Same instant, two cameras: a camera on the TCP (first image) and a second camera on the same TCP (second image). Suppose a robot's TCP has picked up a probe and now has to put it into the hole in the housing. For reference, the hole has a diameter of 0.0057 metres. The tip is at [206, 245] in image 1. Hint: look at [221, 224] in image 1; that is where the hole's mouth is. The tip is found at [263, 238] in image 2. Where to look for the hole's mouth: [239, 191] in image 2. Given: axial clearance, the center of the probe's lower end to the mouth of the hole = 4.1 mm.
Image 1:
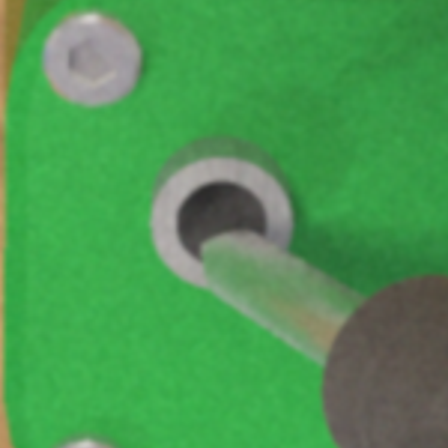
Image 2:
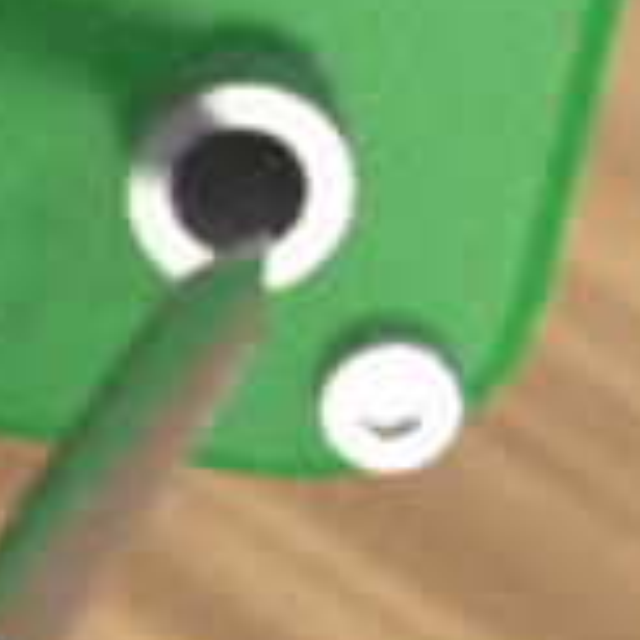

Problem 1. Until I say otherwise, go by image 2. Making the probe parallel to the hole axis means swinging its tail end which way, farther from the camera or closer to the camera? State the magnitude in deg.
closer, 6°

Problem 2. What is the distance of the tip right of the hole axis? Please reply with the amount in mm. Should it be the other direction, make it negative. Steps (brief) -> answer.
Tip at [263, 238], hole at [239, 191]
Gap along the axis ≈ 4.1 mm
Pushed straight in, it lands at [263, 196]
Its miss has a component of 23.8 px right
Scale that way ≈ 25.53 px/mm
Offset = 23.8 / 25.53 = 0.9 mm
Answer: 0.9

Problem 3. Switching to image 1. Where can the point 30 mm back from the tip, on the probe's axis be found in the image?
[377, 353]

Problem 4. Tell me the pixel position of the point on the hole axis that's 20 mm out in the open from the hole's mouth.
[223, 345]

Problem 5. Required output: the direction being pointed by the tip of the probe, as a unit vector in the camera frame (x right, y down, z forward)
[-0.40, -0.20, 0.89]

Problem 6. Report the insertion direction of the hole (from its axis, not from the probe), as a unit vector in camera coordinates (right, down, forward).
[-0.11, -0.36, 0.93]

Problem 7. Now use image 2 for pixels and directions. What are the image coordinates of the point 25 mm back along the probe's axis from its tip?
[43, 571]

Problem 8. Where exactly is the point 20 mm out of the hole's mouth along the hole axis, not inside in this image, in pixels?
[239, 406]

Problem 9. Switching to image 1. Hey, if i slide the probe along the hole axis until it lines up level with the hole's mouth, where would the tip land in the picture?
[206, 222]
